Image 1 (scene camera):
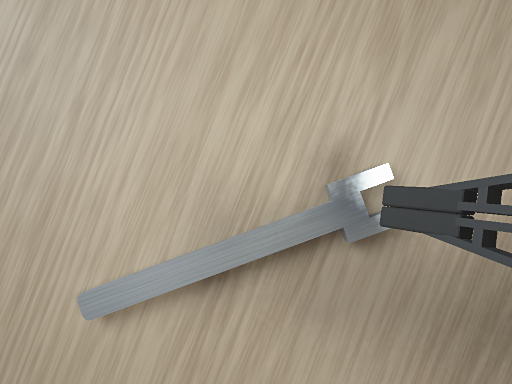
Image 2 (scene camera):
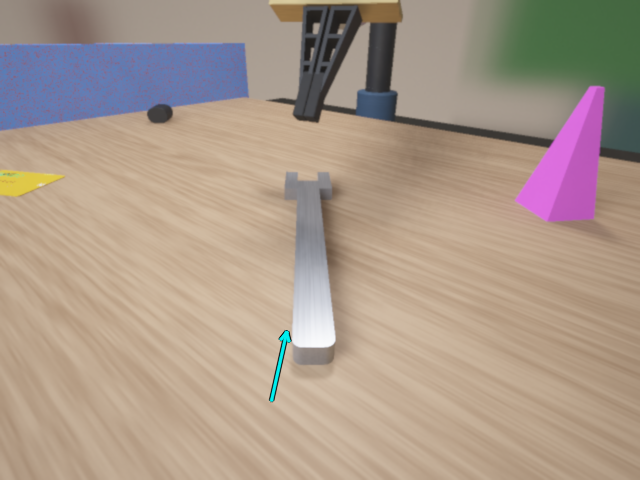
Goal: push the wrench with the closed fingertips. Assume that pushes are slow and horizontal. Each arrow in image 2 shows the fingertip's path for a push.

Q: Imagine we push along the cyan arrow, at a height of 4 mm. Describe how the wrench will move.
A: It slides along with almost no turn.
